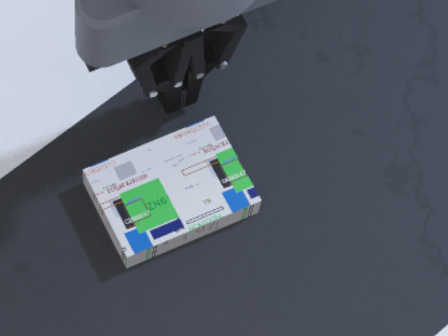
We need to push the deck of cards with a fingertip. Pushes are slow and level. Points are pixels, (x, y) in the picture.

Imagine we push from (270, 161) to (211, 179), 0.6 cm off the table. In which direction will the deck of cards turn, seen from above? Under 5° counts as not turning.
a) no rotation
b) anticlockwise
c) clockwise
a
